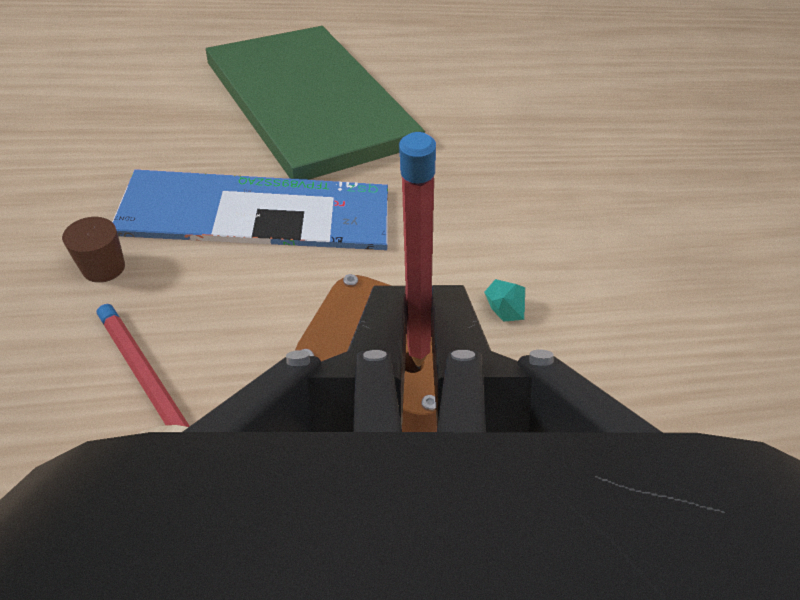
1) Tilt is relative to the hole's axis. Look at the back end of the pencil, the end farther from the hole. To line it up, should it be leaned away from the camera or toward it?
Away

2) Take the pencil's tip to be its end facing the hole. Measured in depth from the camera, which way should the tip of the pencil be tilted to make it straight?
Toward the camera

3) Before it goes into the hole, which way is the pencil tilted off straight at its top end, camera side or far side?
Camera side

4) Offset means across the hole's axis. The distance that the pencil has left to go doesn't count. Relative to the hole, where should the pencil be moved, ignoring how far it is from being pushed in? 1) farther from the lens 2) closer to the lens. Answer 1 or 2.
1

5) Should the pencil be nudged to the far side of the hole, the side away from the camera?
Yes

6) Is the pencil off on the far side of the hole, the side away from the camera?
No

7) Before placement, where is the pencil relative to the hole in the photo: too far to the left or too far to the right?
It's too far to the right.

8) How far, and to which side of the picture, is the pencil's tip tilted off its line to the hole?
6° to the right

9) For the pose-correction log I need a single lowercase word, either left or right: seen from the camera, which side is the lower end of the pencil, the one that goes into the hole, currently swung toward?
right

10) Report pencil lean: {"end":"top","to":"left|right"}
{"end":"top","to":"left"}
